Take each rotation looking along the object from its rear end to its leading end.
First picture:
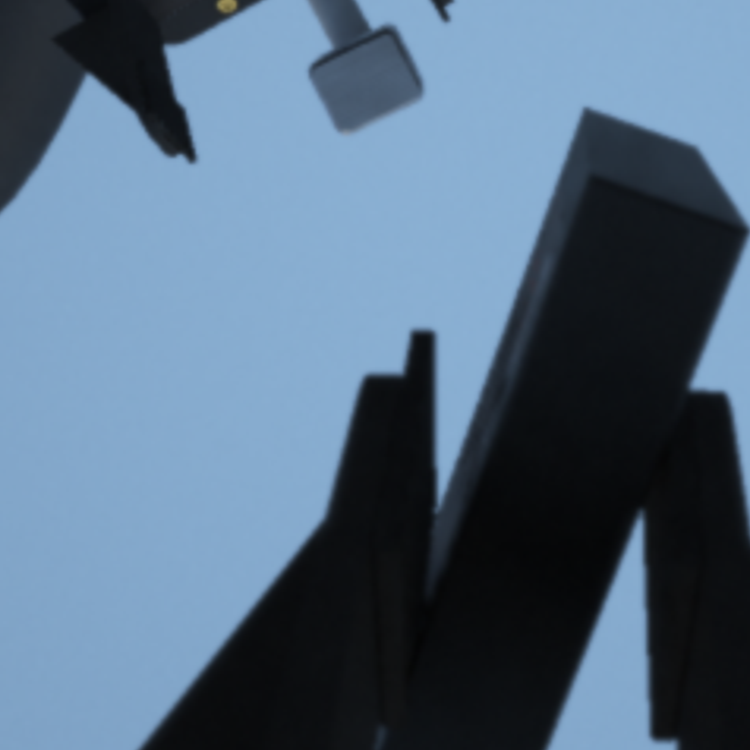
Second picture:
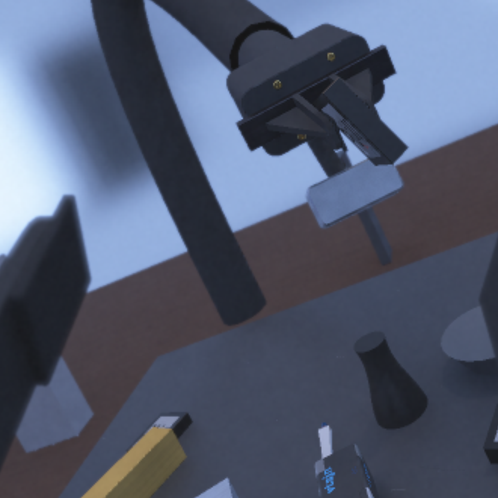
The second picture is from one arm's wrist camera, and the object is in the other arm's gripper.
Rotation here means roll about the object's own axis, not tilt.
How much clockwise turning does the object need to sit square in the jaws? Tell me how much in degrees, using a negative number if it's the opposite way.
-17

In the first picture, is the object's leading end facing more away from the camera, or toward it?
away

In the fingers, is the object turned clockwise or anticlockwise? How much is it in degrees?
17° clockwise
